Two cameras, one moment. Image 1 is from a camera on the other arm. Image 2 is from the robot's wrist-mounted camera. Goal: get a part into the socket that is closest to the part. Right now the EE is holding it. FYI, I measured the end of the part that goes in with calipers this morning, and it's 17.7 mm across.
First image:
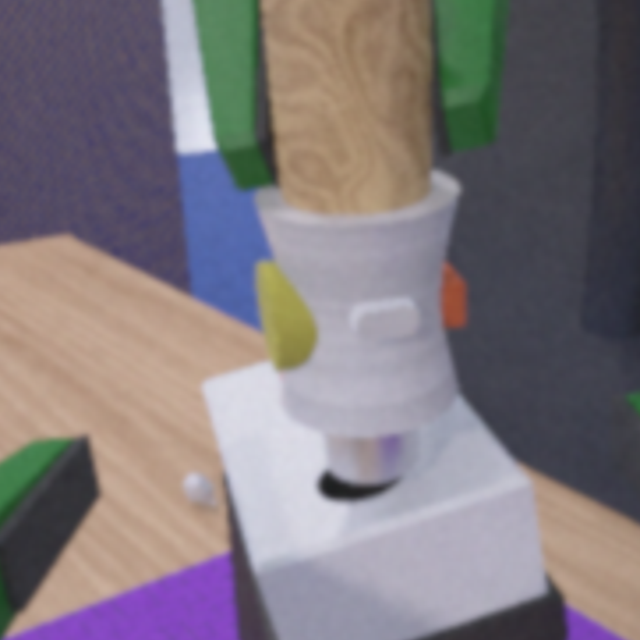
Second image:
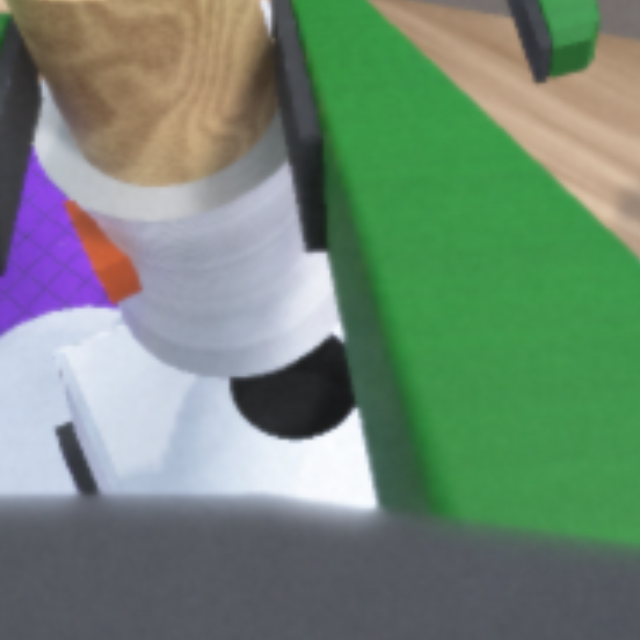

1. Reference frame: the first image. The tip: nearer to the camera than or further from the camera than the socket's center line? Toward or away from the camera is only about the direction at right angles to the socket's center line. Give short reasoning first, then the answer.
The first image: tip at (372,458), socket at (360,476)
The second image: tip at (258,320), socket at (295,380)
Let g be the gap along the axis, d the offset away from the first image's camera, and s the offset to the right in the first image
s ≈ 3.1 mm
In the first image it looks 2.7 mm out along the axis: 0.86 g + 0.51 d = 2.7
In the second image it looks 8.1 mm out along the axis: 0.48 g - 0.84 d - 0.26 s = 8.1
Solving: g = 7.0 mm, d = -6.6 mm
Answer: Nearer
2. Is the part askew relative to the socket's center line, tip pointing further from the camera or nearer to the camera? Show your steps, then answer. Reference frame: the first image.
If it were straight, the part would be seen about 60° from end-on
It's seen about 59° from end-on
Its tail end leans 60 - 59 = 1° nearer to the camera, so its tip points further from the camera
Answer: Further
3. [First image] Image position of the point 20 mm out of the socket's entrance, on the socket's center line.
(336,385)
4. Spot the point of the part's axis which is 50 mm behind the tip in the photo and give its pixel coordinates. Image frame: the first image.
(356,183)
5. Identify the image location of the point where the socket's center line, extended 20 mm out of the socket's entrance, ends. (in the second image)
(294,303)
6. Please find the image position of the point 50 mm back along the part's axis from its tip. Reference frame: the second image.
(171,90)
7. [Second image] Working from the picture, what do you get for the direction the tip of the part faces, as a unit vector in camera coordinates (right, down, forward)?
[0.20, 0.56, 0.80]
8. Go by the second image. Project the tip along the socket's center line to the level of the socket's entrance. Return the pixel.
(259,345)
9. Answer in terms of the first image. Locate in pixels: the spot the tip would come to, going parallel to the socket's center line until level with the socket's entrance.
(379,490)
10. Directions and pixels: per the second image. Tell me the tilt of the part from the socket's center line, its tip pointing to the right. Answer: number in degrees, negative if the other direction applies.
9
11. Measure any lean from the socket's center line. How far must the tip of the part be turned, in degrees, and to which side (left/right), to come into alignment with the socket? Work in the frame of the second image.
9 degrees, left
